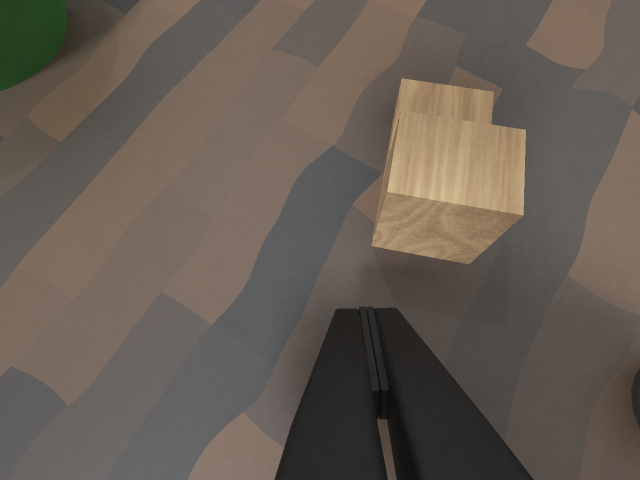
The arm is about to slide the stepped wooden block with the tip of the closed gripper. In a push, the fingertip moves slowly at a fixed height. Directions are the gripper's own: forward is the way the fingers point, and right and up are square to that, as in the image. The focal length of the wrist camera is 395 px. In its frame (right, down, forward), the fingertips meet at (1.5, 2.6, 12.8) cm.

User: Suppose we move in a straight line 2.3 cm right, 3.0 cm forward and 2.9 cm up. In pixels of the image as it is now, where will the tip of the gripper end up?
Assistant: (423, 202)

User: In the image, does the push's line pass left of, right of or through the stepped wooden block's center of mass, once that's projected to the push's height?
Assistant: Through it

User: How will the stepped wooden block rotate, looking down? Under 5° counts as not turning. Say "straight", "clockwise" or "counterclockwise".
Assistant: straight
